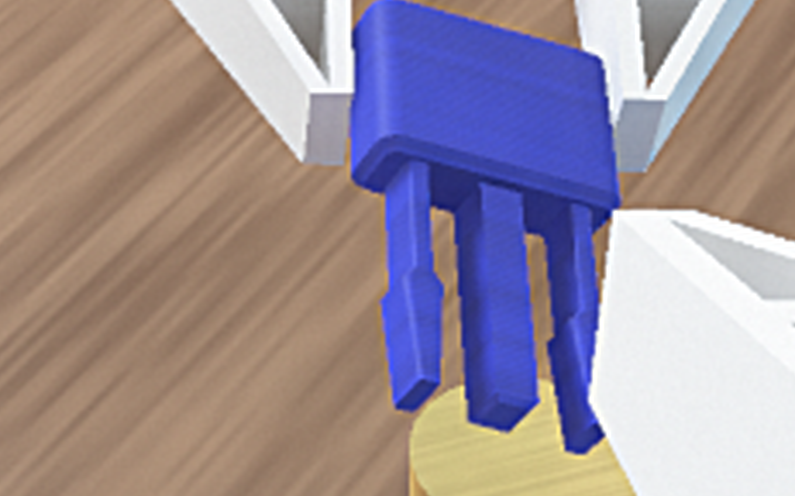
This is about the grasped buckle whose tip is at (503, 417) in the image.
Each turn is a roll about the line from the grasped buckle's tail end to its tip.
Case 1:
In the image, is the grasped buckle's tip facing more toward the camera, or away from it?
toward

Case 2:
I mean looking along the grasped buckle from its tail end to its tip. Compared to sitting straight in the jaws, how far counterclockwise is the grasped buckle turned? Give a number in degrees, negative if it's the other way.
+21

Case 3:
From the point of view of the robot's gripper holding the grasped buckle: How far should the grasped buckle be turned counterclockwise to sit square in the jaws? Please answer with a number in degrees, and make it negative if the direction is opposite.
-21

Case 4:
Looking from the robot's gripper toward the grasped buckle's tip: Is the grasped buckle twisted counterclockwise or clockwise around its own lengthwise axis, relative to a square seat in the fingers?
counterclockwise

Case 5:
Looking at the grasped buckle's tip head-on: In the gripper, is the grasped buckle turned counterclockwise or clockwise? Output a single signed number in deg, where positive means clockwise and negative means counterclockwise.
+21
